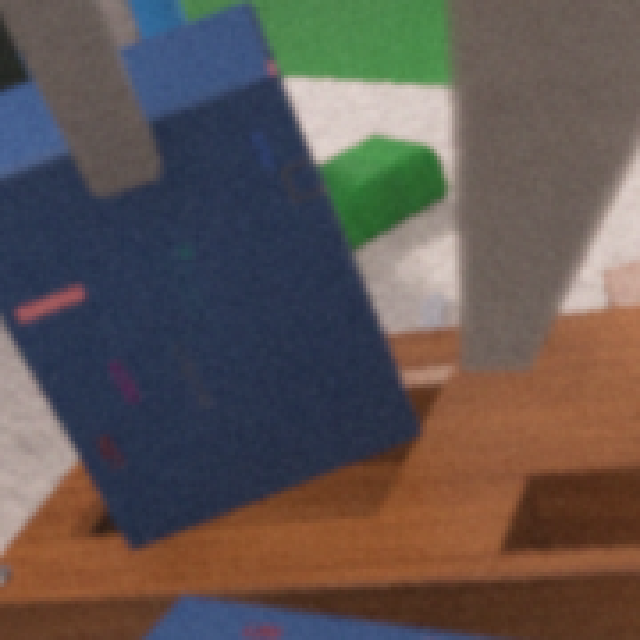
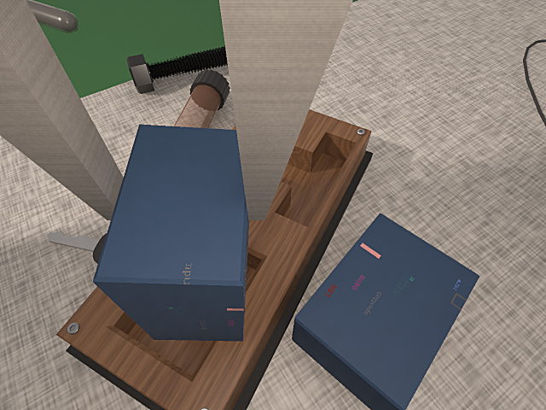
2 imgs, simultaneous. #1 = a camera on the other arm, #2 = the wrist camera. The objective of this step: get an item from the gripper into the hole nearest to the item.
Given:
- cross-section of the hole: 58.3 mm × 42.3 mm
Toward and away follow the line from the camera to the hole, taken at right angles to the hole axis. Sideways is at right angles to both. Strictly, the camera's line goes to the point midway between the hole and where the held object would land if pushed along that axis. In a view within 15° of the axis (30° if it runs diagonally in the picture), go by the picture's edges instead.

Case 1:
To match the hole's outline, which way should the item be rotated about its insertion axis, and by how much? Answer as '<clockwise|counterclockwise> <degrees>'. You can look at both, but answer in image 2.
clockwise 28
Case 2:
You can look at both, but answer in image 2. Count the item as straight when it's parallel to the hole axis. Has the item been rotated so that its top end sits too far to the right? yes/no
yes
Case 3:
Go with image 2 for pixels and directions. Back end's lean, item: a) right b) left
a
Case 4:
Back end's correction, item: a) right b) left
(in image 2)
b
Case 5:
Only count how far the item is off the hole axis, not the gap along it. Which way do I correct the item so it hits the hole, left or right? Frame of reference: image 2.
left
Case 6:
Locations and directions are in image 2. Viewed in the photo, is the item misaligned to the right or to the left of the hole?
Right
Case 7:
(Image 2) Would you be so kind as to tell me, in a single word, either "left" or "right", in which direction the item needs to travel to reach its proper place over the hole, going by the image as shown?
left
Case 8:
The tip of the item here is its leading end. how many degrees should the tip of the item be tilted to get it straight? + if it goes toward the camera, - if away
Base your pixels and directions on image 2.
+4°
